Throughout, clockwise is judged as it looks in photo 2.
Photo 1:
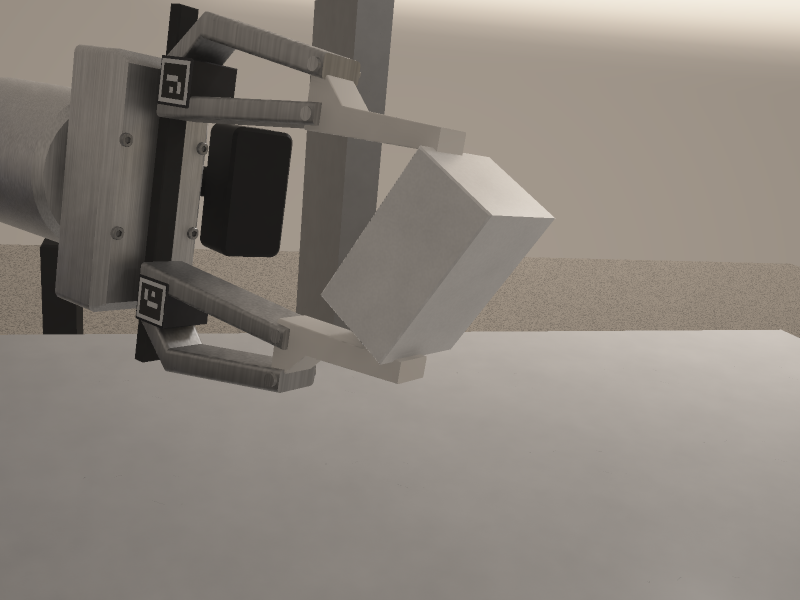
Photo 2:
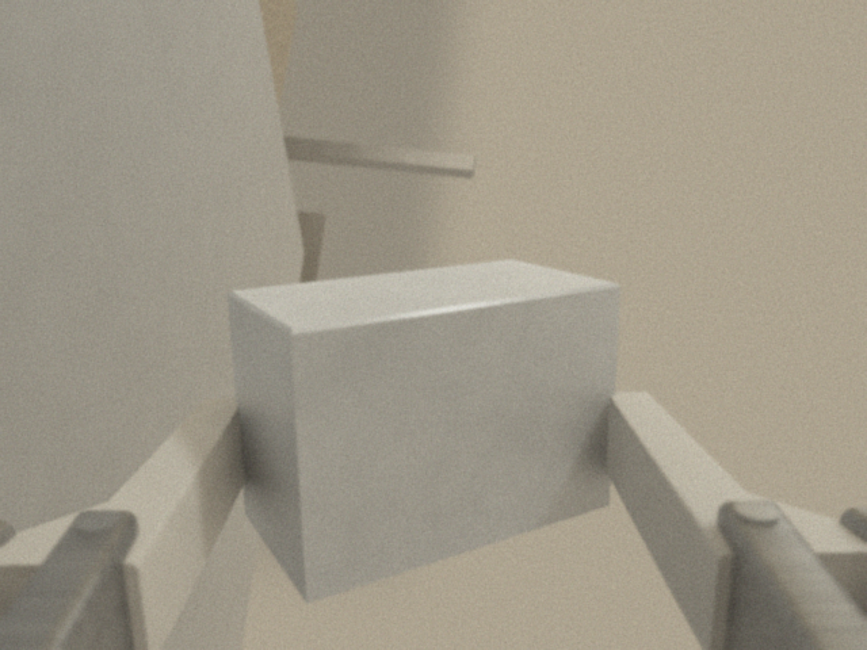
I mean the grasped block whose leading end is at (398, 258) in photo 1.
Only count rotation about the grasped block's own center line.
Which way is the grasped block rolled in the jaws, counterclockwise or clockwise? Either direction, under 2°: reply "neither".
counterclockwise
